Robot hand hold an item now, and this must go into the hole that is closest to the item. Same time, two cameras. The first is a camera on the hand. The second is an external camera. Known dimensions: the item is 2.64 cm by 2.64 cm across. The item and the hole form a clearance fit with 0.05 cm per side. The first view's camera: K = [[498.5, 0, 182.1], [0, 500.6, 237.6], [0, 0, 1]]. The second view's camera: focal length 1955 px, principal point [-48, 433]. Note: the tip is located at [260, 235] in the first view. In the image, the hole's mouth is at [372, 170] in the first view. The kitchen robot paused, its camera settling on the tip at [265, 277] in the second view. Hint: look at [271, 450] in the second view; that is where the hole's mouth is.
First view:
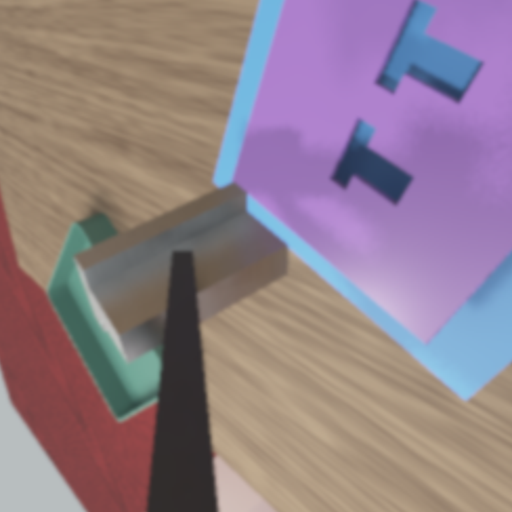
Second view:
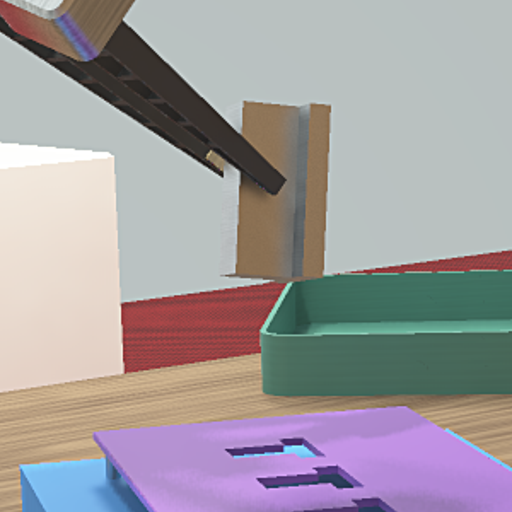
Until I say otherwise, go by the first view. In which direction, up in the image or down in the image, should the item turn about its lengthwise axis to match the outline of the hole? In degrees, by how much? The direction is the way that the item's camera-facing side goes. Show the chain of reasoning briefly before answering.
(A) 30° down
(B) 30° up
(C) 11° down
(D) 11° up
Across its tip, its midline runs from [235, 214] to [288, 260]
Matched to the hole, that would run from [235, 208] to [287, 265]
So it's rolled about 11° up in the image
So: C
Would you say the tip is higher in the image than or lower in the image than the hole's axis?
Lower
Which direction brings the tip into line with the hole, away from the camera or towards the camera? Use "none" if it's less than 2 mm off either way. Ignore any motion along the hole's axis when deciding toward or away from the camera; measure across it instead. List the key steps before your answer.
The first view: tip at [260, 235], hole at [372, 170]
The second view: tip at [265, 277], hole at [271, 450]
Let g be the gap along the axis, d the offset away from the first view's camera, and s the offset downward in the first view
s ≈ 2.4 mm
In the first view it looks 37.0 mm out along the axis: 0.58 g + 0.81 d - 0.01 s = 37.0
In the second view it looks 54.0 mm out along the axis: 0.97 g + 0.22 d + 0.07 s = 54.0
Solving: g = 53.9 mm, d = 7.1 mm
So: Towards
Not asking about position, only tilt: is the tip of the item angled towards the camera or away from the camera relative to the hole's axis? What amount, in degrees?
Towards, 14°
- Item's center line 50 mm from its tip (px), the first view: [113, 311]
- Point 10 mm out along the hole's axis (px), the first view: [356, 178]
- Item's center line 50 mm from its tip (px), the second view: [272, 118]
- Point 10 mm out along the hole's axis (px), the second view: [270, 419]
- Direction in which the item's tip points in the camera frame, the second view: [-0.04, 1.00, -0.01]
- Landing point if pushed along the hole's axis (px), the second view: [270, 444]
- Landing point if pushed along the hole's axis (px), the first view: [361, 183]
